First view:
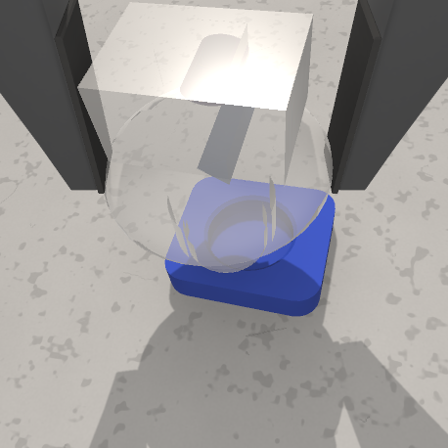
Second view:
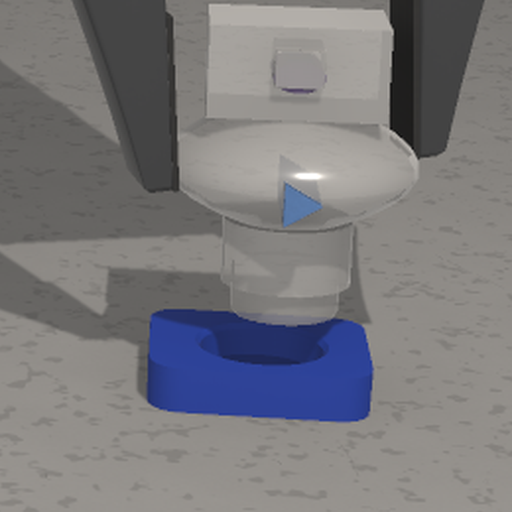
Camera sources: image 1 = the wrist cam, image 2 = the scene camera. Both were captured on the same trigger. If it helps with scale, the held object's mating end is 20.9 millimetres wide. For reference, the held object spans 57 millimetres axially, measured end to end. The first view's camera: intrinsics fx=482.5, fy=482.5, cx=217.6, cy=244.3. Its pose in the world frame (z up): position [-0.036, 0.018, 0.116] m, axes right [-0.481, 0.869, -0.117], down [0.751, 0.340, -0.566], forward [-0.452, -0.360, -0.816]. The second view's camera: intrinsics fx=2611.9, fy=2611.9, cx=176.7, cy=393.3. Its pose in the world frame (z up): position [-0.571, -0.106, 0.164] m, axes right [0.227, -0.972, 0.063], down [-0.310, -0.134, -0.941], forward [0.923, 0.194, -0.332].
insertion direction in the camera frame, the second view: [-0.06, 0.94, 0.33]
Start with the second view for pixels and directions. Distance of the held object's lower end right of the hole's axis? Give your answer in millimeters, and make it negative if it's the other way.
3.6
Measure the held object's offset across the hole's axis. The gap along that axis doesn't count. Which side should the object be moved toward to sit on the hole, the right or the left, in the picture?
left
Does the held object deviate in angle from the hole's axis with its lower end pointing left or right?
right
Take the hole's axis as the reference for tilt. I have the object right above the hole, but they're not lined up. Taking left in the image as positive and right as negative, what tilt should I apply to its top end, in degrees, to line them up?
-2°
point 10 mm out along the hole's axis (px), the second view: (266,293)
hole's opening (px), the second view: (262,343)
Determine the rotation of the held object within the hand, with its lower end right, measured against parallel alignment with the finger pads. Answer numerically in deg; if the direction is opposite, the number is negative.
-6
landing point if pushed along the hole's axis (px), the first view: (229,249)
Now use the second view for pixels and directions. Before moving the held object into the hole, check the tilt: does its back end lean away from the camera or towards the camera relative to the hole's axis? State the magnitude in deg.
away, 2 degrees
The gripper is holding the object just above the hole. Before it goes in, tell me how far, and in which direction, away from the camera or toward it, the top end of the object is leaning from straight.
2 degrees, away from the camera
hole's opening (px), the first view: (249,230)
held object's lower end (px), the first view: (227,239)
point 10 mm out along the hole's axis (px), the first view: (247,208)
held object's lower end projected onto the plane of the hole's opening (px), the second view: (281,333)
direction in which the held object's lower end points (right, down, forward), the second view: [-0.04, 0.95, 0.30]
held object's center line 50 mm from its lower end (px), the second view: (296,54)
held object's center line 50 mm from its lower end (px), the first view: (203,84)
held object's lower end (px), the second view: (283,311)
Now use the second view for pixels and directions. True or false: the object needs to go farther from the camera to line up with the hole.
False
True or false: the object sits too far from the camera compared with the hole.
True
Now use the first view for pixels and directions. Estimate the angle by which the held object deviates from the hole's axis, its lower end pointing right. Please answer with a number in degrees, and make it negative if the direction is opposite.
-1
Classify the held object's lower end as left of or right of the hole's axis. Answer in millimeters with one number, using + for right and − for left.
-6.2
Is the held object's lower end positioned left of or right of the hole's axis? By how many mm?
left, 6.2 mm
